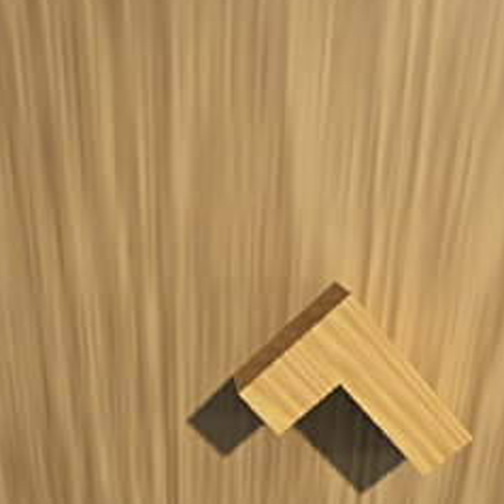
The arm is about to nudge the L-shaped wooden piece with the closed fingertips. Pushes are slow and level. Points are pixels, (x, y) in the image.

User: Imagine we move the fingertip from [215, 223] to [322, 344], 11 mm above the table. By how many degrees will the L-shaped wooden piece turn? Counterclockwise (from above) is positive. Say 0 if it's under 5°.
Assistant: 0
